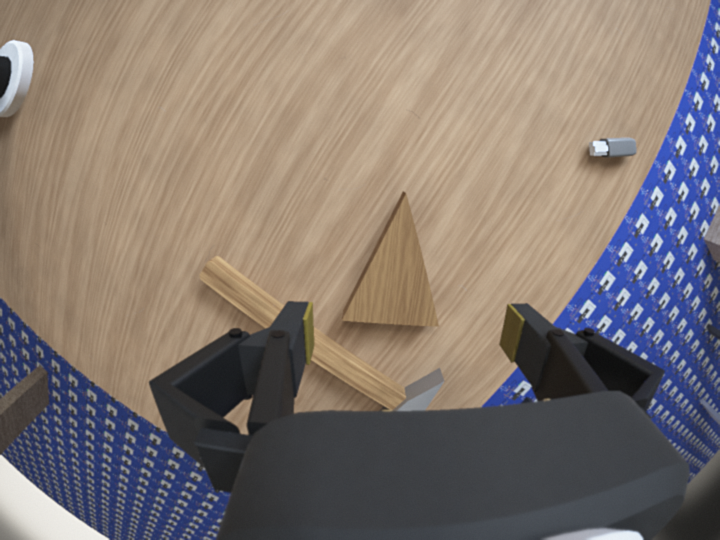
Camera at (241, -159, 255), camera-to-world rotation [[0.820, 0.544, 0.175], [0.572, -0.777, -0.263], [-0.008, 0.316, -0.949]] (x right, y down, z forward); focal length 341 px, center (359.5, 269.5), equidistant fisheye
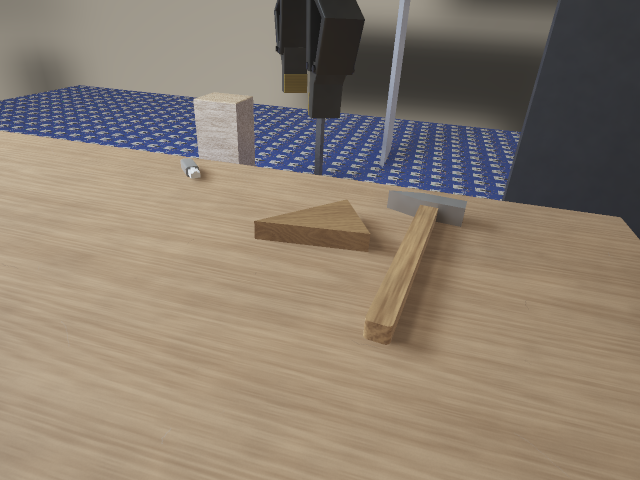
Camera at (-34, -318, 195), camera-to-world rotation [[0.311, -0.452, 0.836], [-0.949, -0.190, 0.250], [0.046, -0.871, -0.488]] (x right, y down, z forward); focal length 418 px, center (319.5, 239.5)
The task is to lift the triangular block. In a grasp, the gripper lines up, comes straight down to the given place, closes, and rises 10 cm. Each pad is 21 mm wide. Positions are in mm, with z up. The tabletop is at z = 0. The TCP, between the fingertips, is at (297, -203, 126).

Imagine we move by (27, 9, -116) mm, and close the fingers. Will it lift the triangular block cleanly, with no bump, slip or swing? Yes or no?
No
